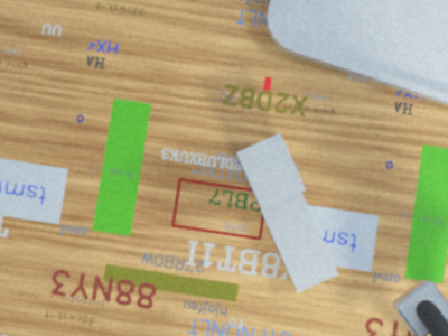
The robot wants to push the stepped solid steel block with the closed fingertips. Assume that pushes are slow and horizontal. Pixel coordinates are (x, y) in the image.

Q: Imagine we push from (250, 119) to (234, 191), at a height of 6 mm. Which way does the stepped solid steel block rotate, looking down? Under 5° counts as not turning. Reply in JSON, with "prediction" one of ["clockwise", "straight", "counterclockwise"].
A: {"prediction": "counterclockwise"}
